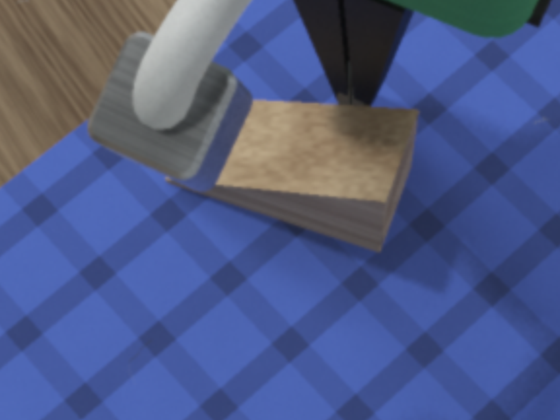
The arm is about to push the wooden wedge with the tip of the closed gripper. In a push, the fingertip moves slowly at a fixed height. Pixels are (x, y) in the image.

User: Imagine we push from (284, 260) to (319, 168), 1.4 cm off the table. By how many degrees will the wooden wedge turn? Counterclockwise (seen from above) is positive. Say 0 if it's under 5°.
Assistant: 0

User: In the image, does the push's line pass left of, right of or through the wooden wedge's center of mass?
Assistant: Through it

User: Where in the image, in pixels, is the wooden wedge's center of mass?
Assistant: (319, 167)

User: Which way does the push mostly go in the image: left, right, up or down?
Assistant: up
